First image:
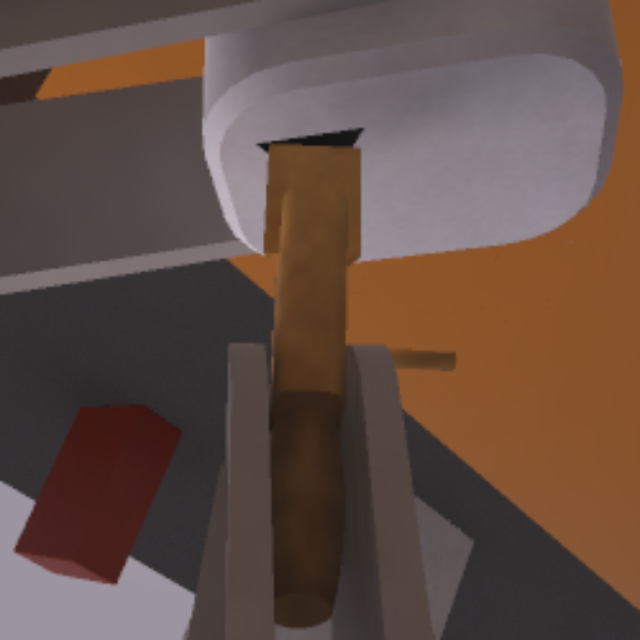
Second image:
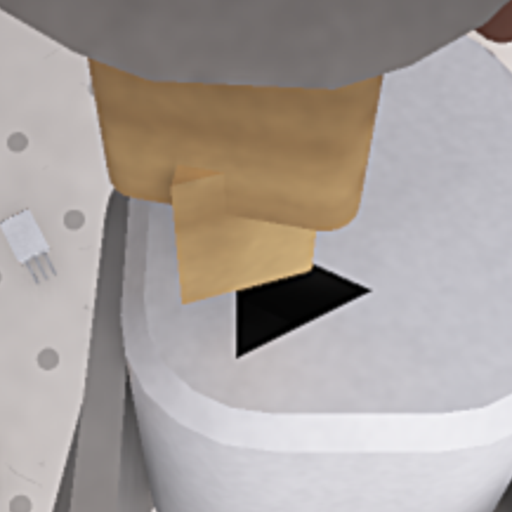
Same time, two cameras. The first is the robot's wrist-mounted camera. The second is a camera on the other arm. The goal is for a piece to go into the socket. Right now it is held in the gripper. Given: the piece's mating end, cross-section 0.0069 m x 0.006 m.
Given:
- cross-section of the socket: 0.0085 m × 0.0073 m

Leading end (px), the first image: x=312, y=163
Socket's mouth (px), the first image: x=313, y=157
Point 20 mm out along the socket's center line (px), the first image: x=320, y=375
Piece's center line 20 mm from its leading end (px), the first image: x=305, y=392
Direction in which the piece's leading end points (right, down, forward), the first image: [0.08, -0.91, 0.40]
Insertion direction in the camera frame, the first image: [0.03, -0.91, 0.42]
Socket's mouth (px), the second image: x=281, y=290
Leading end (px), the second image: x=235, y=257
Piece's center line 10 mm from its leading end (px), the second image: x=235, y=130
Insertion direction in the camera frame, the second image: [0.02, 0.55, 0.83]
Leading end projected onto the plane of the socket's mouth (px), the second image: x=235, y=287
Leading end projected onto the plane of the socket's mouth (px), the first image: x=312, y=135

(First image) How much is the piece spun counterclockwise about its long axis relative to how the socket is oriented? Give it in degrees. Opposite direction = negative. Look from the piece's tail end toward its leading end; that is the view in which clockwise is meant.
-12.5

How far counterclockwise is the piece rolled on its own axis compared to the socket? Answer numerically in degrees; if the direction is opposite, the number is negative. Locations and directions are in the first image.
-12.5

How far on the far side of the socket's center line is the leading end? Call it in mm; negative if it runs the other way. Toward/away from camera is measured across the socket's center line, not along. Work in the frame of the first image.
-2

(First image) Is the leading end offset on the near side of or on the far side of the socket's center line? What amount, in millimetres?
2 mm to the near side

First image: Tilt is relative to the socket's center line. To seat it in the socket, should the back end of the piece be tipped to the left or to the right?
right

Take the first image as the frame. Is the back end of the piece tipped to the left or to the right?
left

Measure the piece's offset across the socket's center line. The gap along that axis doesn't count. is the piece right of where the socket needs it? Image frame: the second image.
no
